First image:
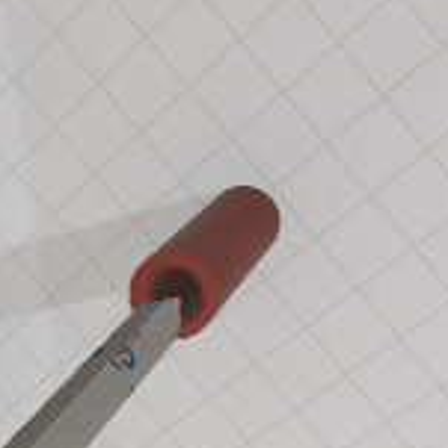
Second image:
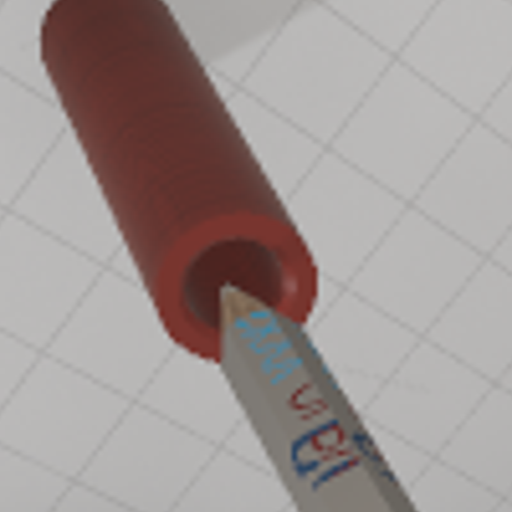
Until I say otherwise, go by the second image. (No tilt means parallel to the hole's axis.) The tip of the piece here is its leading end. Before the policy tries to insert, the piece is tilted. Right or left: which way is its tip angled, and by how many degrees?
Left, 2 degrees

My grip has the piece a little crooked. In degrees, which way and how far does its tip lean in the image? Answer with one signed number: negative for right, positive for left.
2°

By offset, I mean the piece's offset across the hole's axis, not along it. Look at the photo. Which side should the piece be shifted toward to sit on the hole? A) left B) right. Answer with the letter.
B

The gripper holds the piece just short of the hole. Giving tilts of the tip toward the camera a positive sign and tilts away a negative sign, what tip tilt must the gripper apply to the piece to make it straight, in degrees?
+2°

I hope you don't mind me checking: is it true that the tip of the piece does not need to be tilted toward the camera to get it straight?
No
